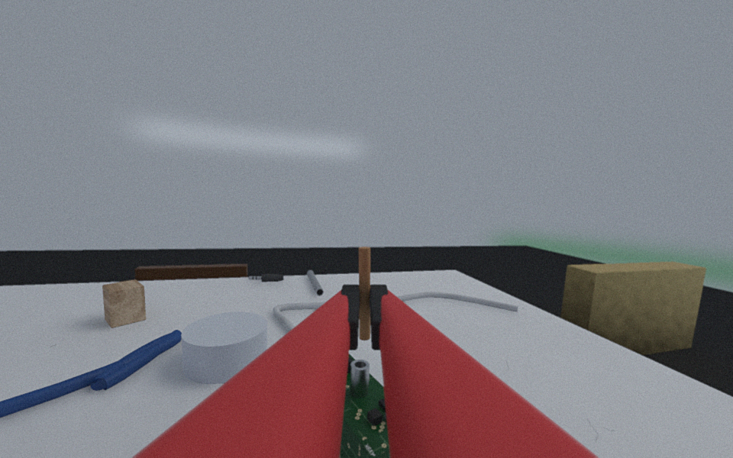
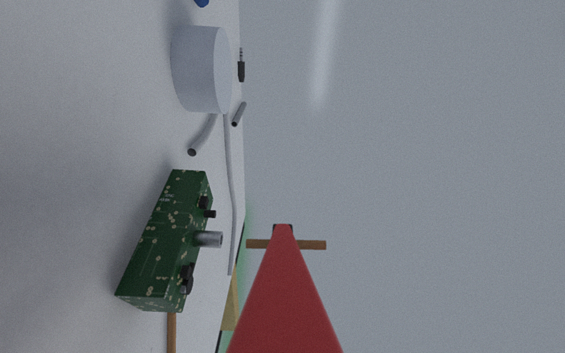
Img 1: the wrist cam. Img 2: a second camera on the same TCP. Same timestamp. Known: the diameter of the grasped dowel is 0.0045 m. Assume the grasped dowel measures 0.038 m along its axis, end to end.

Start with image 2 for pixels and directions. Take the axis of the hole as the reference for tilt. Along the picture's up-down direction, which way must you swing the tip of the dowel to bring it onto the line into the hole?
Upward

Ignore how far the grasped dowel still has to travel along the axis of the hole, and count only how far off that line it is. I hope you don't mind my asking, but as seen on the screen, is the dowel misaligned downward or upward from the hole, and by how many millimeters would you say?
Downward, 1 mm

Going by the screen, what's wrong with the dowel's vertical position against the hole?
It's low
